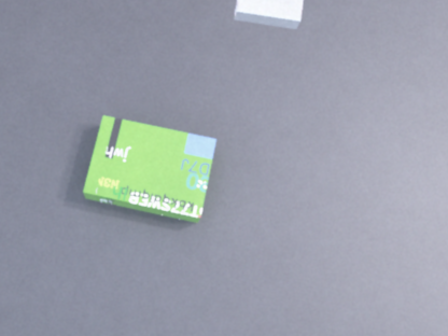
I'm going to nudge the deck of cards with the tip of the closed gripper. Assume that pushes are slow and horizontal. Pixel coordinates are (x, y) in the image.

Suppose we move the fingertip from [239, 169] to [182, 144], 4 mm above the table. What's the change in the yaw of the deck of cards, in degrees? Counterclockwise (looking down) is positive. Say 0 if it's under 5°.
16

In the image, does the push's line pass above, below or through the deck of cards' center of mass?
Above it

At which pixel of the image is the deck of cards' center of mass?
[150, 169]
